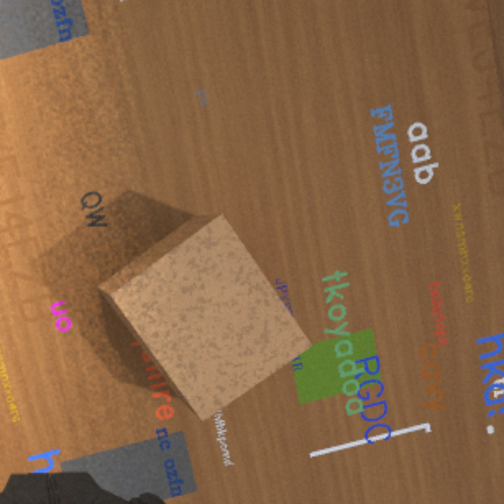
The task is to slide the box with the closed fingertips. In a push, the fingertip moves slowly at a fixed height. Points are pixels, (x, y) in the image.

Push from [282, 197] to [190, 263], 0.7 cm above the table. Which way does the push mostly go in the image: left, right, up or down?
left

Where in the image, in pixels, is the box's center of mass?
[198, 314]

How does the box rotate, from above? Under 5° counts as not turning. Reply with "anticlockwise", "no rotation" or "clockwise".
anticlockwise
